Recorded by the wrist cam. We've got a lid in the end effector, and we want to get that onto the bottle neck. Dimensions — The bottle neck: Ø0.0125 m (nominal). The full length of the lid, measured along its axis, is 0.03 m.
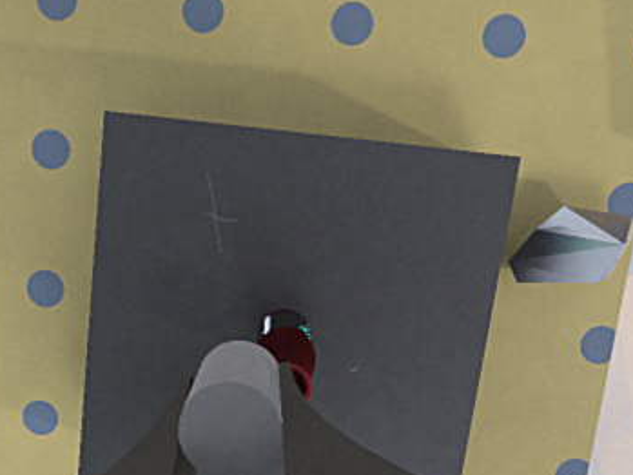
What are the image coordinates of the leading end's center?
(239, 381)

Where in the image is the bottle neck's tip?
(286, 387)

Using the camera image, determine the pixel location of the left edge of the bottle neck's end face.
(261, 386)

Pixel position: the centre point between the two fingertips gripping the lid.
(237, 382)

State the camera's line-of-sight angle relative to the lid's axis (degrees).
18°

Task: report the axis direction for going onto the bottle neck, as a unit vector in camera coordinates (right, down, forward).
[0.06, -0.18, 0.98]

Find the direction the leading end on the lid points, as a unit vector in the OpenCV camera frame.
[0.06, -0.18, 0.98]

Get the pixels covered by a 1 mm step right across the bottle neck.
4.0

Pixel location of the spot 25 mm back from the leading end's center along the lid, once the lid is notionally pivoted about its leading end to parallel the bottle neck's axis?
(231, 422)

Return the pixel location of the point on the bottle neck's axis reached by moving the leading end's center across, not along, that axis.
(287, 417)

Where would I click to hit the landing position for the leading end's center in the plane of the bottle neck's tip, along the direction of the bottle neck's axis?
(244, 355)

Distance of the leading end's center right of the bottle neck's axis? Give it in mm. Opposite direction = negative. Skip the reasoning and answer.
-10.9

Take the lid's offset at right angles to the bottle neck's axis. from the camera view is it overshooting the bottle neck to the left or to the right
to the left

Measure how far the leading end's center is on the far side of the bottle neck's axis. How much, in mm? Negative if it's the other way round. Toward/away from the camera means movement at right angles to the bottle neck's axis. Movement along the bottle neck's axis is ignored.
-7.5

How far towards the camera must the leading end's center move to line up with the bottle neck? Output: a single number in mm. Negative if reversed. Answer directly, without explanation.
-7.5
